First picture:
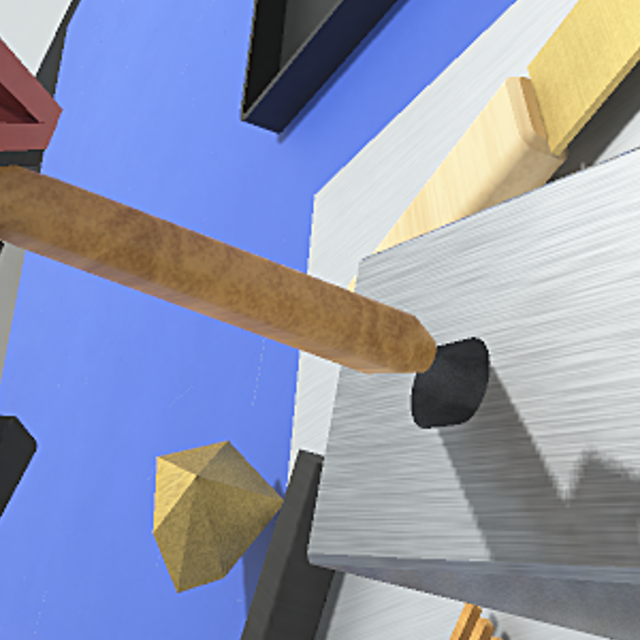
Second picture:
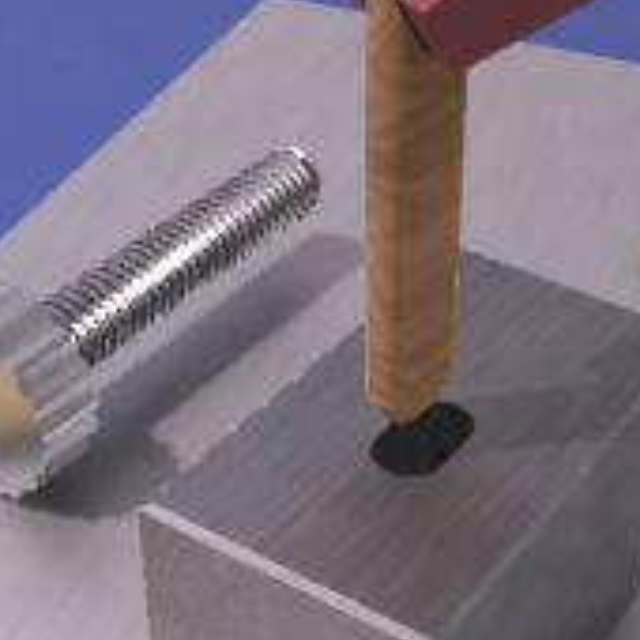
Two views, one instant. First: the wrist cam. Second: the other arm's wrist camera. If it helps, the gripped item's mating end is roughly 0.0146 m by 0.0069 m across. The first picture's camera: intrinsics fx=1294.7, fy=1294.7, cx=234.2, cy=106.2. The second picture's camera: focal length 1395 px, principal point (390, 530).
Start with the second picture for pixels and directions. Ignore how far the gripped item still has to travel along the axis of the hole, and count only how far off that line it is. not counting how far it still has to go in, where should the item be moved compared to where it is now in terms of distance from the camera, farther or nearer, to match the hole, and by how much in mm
nearer, 0.8 mm
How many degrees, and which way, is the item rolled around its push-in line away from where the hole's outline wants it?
5° clockwise.
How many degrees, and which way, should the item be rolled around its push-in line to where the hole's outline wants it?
5° counterclockwise.
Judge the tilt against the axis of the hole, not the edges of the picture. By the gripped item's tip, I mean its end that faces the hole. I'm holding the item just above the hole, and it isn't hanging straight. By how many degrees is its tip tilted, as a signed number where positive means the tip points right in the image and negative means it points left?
3°
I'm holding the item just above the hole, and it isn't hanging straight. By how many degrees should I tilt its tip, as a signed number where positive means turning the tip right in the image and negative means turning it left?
-3°
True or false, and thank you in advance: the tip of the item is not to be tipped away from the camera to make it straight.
False
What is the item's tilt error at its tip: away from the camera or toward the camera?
The tip is off by 2° toward the camera.
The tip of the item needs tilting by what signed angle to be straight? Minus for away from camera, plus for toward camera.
-2°
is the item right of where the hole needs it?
no
